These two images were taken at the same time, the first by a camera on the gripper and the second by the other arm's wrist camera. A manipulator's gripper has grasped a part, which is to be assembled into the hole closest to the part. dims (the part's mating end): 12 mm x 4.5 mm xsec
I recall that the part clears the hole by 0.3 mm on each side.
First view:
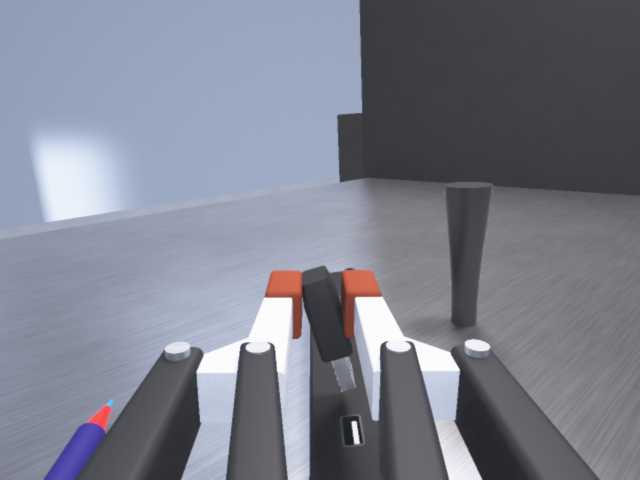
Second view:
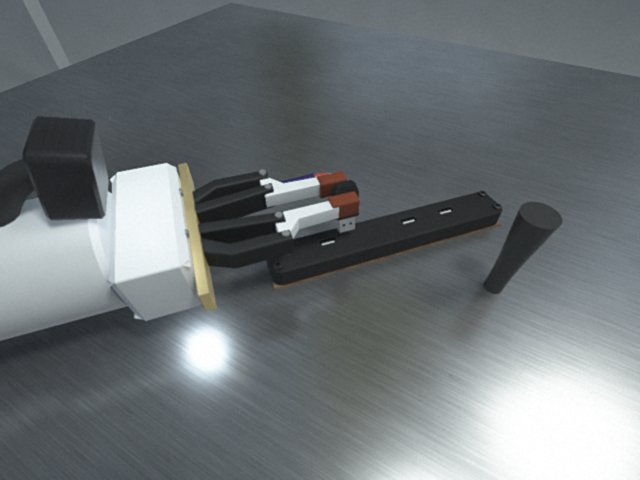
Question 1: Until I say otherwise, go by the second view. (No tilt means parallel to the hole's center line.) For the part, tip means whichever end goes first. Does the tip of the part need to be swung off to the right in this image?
No.
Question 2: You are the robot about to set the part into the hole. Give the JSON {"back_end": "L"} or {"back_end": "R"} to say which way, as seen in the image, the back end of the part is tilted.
{"back_end": "L"}
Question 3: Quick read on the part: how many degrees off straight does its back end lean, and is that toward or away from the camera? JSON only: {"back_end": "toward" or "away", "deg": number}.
{"back_end": "away", "deg": 9.3}
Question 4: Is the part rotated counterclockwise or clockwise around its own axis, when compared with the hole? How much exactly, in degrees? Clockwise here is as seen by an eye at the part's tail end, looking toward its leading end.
0.0°
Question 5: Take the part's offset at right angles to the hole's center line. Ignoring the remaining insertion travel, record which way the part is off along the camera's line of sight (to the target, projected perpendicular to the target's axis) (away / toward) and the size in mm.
Away, 5.0 mm
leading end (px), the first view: (347, 380)
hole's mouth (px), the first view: (352, 430)
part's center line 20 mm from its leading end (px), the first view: (329, 323)
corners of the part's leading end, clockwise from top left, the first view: (339, 371), (352, 368), (355, 388), (341, 392)
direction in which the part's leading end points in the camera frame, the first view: [0.29, 0.93, 0.24]
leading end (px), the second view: (346, 229)
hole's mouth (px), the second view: (327, 241)
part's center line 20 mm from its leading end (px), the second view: (345, 205)
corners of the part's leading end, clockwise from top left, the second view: (337, 229), (352, 226), (355, 229), (339, 233)
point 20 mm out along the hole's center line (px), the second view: (327, 220)
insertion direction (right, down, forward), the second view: [0.02, 0.72, 0.70]
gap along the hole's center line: 7.5 mm
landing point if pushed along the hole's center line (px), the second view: (346, 237)
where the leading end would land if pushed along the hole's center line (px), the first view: (349, 400)
